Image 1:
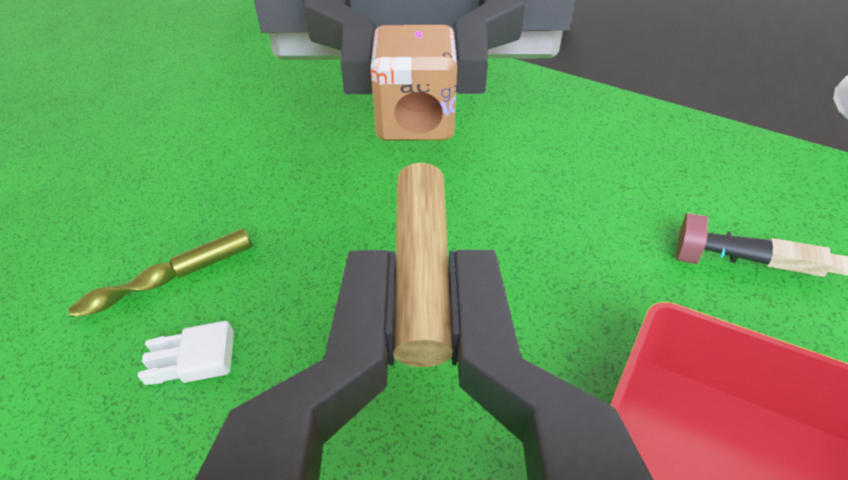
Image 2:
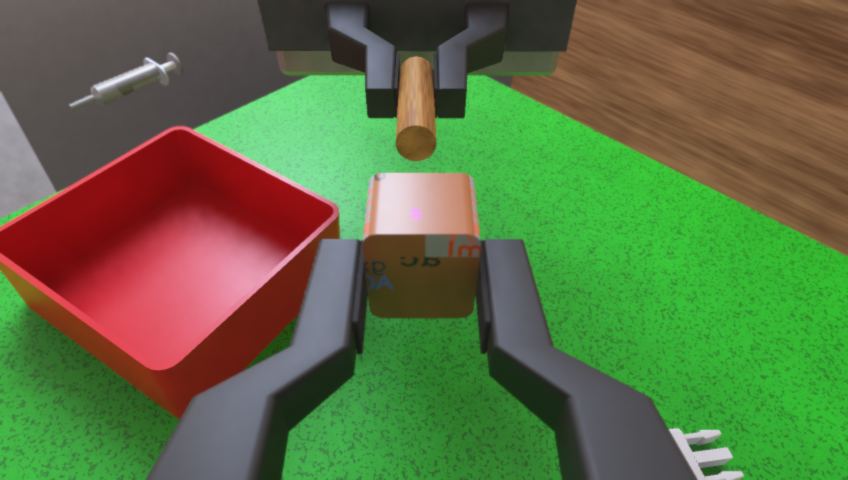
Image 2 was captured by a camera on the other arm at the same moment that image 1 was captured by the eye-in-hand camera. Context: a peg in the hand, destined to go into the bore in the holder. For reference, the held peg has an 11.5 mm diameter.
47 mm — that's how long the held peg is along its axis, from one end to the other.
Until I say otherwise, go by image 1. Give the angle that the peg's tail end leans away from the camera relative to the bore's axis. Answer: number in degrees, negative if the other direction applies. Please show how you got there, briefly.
Leading end at [420, 180]
30 mm back along its center line: [422, 280]
If it were straight, that would be at [421, 273]
The difference has a component of 7.4 px farther from the camera
At about 3.02 px/mm, that's 7.4 / 3.02 = 2.5 mm
Its tail end leans asin(2.5 / 30) = 5° that way, so its leading end points closer to the camera
Answer: 5
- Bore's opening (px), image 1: [418, 113]
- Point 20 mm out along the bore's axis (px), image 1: [418, 156]
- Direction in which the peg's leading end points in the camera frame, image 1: [-0.01, -0.78, 0.62]
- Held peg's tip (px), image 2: [416, 143]
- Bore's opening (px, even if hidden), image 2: [416, 218]
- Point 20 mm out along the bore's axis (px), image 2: [417, 167]
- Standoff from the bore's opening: 30.1 mm
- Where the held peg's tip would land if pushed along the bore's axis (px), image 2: [415, 217]
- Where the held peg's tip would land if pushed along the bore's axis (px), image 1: [420, 111]
